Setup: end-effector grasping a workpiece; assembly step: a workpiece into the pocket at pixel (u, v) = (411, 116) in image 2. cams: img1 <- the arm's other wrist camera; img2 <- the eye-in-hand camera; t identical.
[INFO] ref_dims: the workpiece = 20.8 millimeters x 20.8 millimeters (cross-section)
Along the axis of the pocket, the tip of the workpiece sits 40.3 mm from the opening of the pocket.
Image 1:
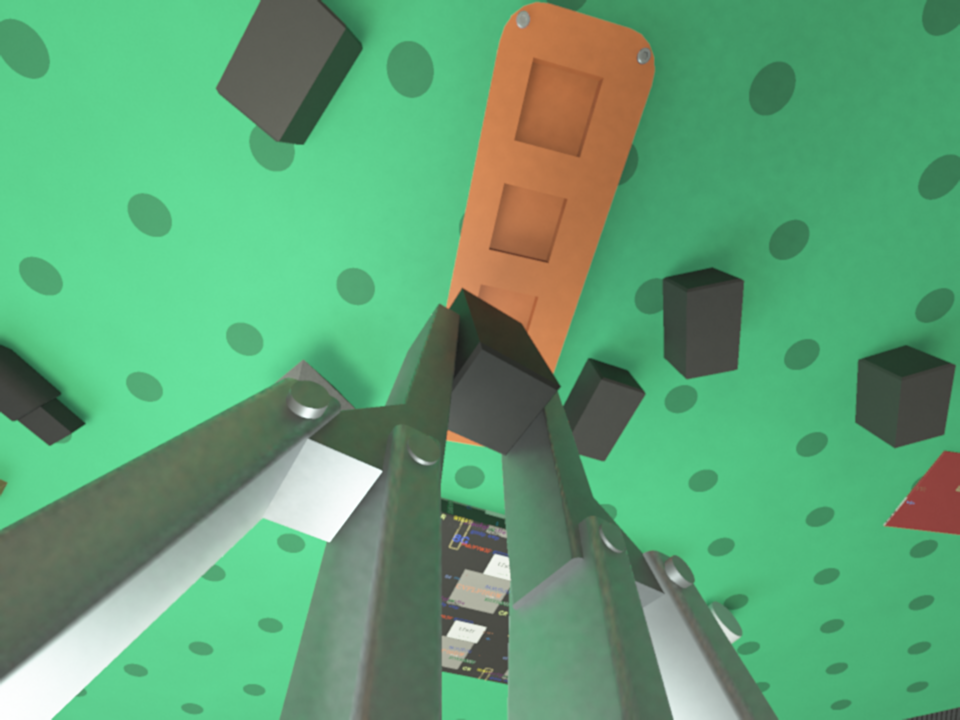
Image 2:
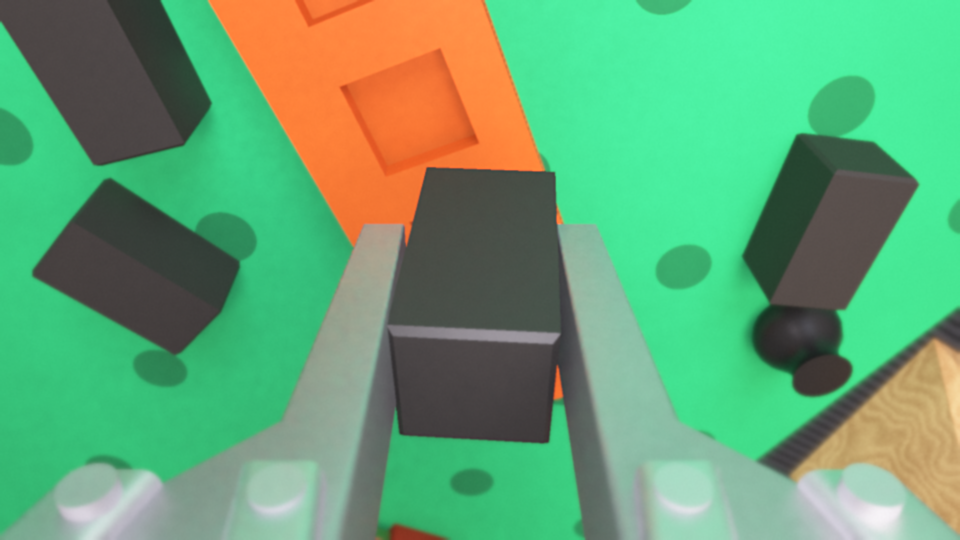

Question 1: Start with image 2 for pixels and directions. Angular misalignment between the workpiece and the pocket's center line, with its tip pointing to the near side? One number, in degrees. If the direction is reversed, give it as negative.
+3
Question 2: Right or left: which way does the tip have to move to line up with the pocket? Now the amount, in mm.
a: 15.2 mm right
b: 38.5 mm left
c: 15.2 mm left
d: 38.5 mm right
c
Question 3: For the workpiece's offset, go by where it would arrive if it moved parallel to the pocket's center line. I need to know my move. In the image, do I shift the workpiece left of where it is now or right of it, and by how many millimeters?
Left of it, 15.2 mm
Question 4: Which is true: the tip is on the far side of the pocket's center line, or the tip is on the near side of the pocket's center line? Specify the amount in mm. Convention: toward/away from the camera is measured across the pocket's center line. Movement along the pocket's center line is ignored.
0.8 mm to the far side
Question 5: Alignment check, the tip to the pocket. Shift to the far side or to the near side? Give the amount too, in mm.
0.8 mm to the near side
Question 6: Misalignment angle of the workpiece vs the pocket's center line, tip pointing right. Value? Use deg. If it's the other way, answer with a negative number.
+6
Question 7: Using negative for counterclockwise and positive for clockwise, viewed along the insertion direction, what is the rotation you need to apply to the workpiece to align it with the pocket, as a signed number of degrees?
-20°
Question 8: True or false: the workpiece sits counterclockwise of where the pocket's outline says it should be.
False.
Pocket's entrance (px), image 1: x=502, y=318
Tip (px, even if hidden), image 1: x=472, y=333
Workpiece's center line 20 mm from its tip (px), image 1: x=482, y=364
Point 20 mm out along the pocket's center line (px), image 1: x=506, y=337
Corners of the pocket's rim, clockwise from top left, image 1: x=480, y=284, x=538, y=296, x=522, y=349, x=468, y=338
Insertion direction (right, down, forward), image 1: [-0.02, -0.43, 0.90]
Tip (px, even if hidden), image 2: x=490, y=219
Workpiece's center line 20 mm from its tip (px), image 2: x=482, y=295
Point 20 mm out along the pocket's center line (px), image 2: x=406, y=158
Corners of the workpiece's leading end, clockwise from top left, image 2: x=433, y=169, x=549, y=173, x=542, y=265, x=437, y=260
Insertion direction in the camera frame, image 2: [-0.04, -0.59, 0.80]
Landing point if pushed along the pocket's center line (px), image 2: x=481, y=120
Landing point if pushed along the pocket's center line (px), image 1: x=472, y=295
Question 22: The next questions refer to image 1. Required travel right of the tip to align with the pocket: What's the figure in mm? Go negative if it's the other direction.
+10.6
